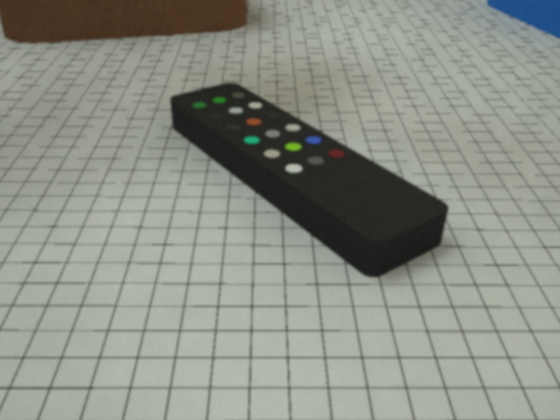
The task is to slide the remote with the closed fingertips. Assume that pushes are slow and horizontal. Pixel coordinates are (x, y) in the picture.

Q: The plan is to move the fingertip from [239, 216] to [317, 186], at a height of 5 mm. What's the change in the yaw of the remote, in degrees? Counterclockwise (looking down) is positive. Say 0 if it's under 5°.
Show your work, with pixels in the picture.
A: In the picture, it goes mostly right.
The center of mass is at [287, 159]. Projected to the push's height, it's at [287, 166].
The push's line passes below the center of mass.
Pushing right, below the center of mass, turns it counterclockwise.
Answer: 20
